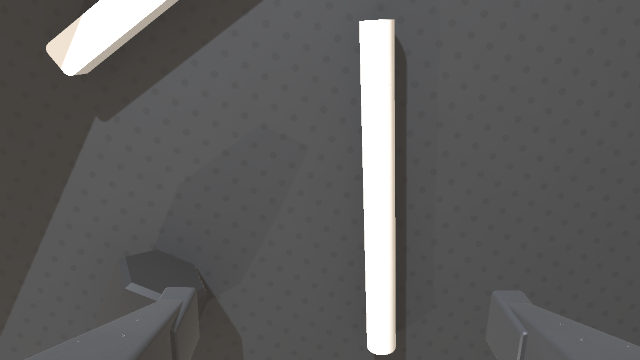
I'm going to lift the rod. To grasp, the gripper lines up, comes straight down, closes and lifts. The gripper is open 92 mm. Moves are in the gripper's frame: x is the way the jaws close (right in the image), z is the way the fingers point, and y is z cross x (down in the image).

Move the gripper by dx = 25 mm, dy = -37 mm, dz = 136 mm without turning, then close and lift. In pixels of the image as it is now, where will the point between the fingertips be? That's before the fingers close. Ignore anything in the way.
(375, 127)

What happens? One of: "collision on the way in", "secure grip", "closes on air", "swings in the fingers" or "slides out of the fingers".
secure grip
